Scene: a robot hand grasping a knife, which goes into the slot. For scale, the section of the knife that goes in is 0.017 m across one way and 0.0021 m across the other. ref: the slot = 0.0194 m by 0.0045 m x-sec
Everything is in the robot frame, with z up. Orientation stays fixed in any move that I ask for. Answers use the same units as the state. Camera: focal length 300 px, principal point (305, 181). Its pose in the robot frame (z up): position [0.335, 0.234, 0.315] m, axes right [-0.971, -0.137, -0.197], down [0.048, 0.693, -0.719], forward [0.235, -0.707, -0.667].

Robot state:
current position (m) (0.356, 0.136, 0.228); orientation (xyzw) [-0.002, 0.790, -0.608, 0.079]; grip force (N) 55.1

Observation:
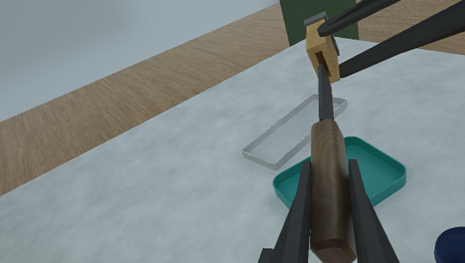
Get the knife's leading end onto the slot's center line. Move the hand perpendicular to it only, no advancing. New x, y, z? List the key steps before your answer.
Now at (0.356, 0.136, 0.228)
Move by (0.001, 0.000, -0.001)
x: 0.356 + 0.001 = 0.357
y: 0.136 + 0.000 = 0.136
z: 0.228 - 0.001 = 0.227
So: (0.357, 0.136, 0.227)
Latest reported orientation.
[-0.002, 0.790, -0.608, 0.079]
